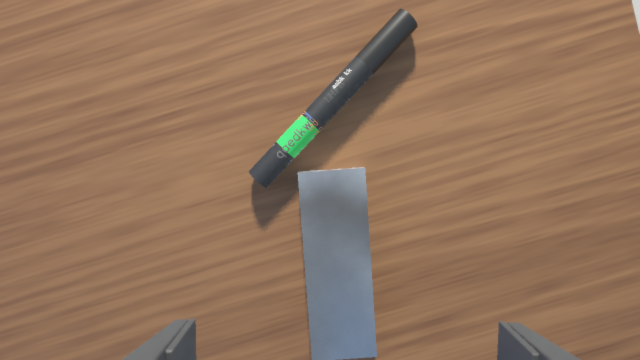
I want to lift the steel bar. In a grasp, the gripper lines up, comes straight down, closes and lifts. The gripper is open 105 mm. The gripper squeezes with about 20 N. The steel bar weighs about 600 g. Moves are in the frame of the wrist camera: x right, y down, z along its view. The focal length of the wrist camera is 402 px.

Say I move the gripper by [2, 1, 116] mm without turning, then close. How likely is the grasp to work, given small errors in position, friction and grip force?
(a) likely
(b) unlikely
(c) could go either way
b
